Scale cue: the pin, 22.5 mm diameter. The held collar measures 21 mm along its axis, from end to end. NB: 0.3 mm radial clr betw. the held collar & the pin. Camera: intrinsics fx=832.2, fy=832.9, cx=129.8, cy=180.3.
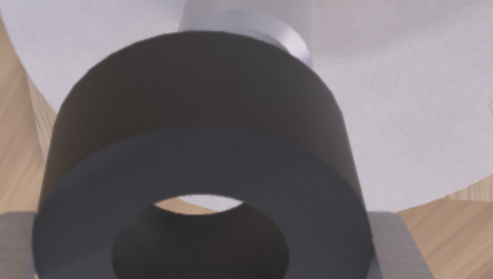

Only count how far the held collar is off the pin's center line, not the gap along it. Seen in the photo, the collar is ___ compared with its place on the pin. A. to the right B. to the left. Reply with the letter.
B

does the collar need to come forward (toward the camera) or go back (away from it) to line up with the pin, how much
forward, 6.9 mm

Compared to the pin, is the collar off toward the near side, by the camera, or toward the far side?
Toward the far side, 6.9 mm.

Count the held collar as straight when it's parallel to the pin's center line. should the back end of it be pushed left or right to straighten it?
left
